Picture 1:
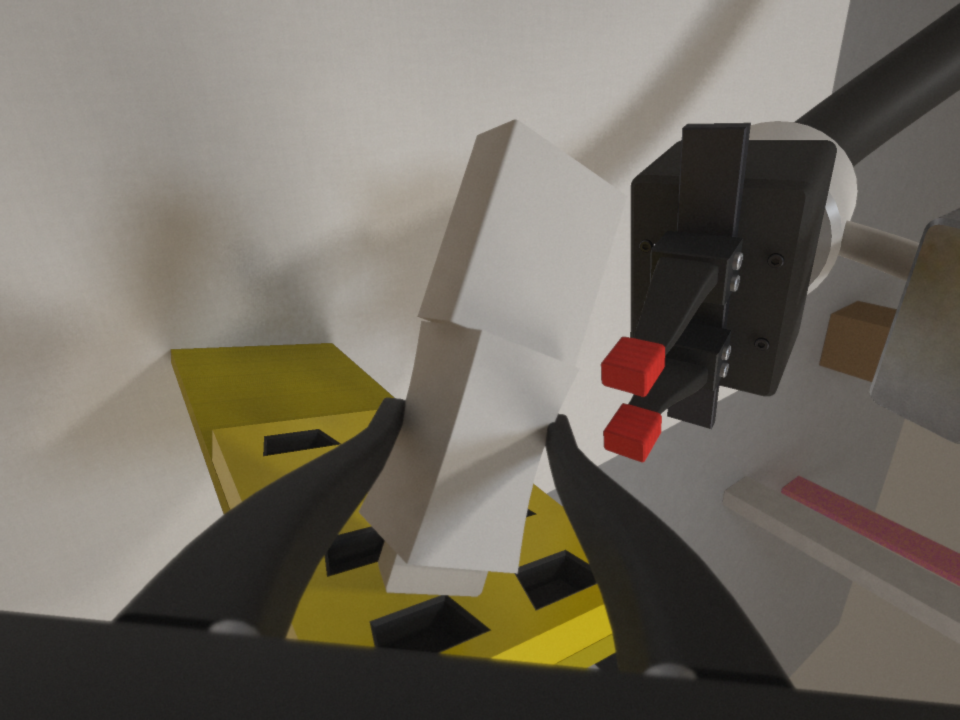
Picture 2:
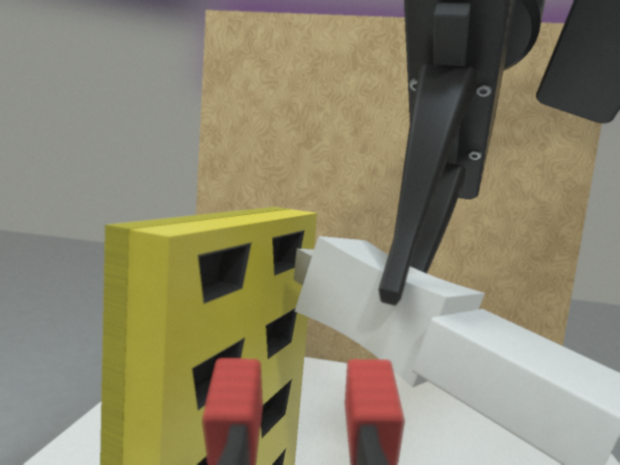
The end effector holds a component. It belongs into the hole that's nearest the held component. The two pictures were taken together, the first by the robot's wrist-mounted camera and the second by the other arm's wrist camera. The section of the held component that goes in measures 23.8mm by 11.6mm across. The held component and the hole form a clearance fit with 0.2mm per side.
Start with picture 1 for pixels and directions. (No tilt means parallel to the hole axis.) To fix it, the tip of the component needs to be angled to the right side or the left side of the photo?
It needs to be angled to the right side.

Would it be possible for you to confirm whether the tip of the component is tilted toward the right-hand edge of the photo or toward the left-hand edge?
It is tilted toward the left-hand edge.

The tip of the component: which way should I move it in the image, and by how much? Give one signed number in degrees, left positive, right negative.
-10°

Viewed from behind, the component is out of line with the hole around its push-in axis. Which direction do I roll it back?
Counterclockwise

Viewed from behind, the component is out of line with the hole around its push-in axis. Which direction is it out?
Clockwise

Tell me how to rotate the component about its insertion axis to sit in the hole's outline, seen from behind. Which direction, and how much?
Counterclockwise, 5 degrees

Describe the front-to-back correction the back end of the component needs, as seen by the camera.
Leaning toward the camera

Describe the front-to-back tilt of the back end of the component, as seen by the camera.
Leaning away from the camera

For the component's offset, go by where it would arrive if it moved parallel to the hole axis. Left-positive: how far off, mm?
2 mm

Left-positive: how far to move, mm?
-2 mm

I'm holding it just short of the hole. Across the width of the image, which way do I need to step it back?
To the right.

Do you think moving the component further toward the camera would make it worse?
No

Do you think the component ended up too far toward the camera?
No

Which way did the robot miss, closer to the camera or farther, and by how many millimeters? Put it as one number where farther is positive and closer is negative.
+2 mm
